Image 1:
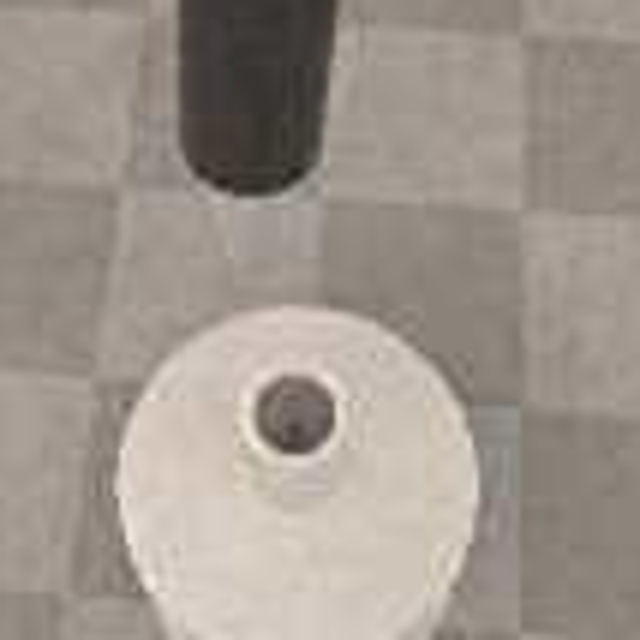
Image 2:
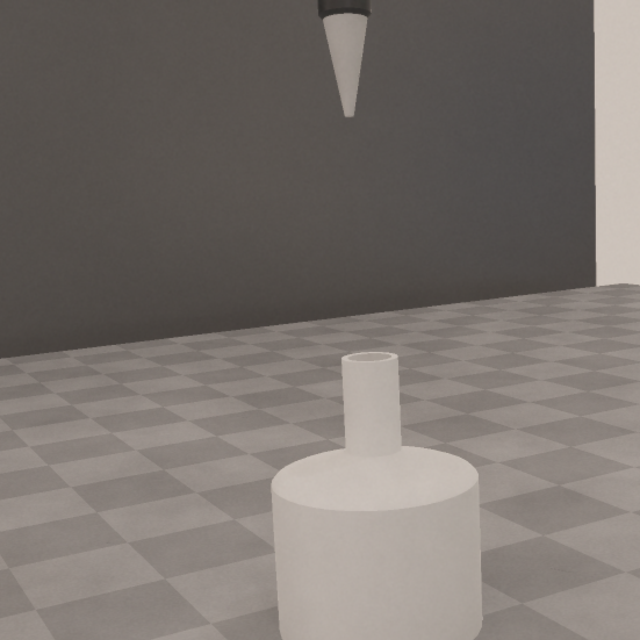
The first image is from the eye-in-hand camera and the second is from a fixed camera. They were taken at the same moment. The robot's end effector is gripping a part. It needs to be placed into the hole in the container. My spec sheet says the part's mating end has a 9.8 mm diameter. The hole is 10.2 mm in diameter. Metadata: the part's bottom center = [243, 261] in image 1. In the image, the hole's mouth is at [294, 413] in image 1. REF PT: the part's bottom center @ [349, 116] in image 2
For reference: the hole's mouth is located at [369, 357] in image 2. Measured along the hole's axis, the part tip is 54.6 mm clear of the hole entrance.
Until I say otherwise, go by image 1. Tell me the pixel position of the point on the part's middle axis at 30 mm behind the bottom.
[253, 79]
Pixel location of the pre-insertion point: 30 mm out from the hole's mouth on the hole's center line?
[291, 329]
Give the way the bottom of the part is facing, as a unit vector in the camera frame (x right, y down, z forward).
[-0.02, 0.56, 0.83]
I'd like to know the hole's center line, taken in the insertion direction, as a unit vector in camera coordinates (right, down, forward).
[0.04, 0.48, 0.87]
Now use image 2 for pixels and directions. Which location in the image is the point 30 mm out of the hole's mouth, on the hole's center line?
[364, 227]
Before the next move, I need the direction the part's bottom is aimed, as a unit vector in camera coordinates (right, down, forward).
[0.04, 1.00, 0.05]
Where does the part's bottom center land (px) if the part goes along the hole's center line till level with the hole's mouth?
[360, 360]
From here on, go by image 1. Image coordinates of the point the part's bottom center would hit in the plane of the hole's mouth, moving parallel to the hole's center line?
[260, 432]
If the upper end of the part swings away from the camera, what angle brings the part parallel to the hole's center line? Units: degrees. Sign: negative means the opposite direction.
-5.1
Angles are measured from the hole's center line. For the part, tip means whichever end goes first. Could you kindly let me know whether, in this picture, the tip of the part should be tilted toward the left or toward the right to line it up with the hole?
The tip should be tilted toward the right.
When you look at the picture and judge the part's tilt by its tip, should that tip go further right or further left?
The tip should go further right.
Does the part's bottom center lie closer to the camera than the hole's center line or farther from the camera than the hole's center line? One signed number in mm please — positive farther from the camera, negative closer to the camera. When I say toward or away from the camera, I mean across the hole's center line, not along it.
-2.0
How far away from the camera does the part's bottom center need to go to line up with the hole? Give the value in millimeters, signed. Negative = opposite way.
2.0
